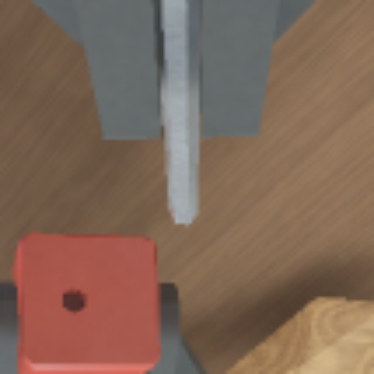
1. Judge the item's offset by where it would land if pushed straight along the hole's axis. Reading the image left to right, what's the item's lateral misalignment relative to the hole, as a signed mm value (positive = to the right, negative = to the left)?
+8.3 mm

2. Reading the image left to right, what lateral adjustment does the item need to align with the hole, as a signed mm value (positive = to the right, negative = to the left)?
-8.3 mm

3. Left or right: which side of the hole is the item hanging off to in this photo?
right

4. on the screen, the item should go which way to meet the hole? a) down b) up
a

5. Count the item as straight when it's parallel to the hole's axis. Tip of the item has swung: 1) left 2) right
2

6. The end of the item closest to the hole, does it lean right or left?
It leans right.

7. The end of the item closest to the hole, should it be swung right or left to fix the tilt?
It should be swung left.
